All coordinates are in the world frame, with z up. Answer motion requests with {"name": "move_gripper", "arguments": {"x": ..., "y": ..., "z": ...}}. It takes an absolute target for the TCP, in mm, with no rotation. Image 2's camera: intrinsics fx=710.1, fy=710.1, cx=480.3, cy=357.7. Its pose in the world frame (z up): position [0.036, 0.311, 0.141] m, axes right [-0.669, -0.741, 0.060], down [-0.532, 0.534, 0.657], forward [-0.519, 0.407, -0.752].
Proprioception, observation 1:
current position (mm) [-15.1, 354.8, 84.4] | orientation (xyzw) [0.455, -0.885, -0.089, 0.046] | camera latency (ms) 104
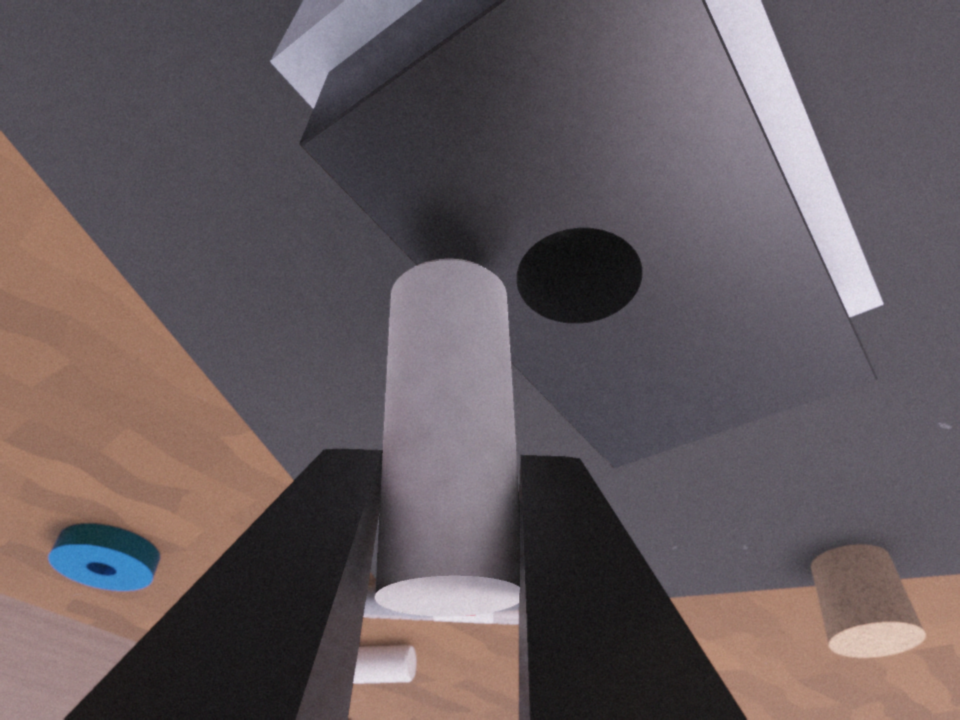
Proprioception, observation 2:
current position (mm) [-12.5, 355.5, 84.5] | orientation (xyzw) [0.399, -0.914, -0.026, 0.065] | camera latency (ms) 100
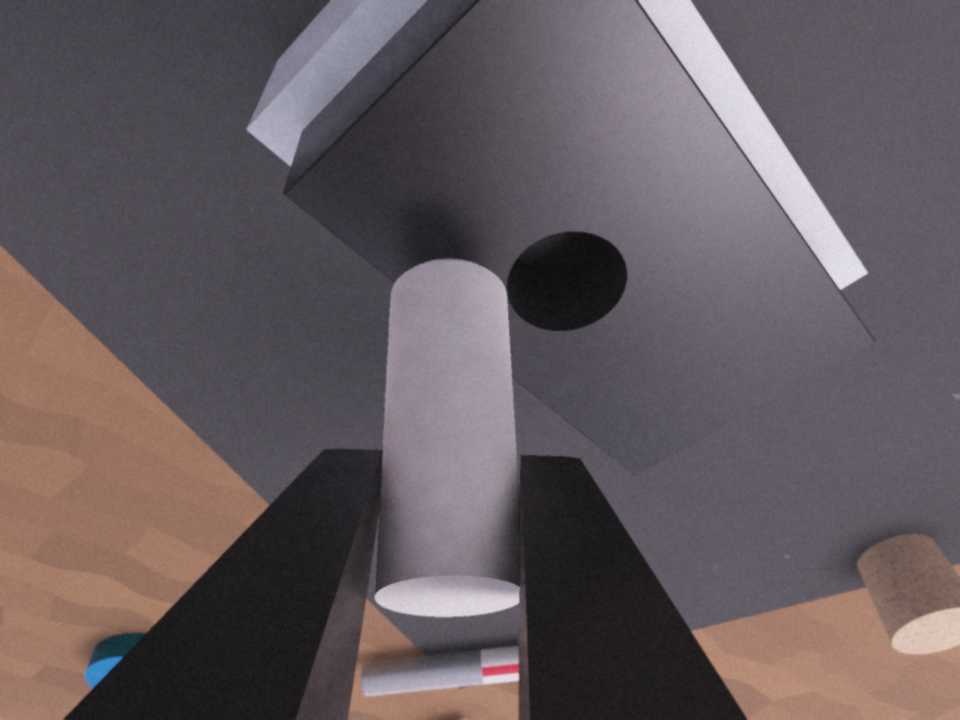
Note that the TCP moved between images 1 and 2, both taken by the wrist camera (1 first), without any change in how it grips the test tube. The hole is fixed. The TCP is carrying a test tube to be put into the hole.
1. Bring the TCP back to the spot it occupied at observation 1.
{"name": "move_gripper", "arguments": {"x": -15.1, "y": 354.8, "z": 84.4}}
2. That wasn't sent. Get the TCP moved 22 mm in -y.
{"name": "move_gripper", "arguments": {"x": -12.5, "y": 333.5, "z": 84.5}}
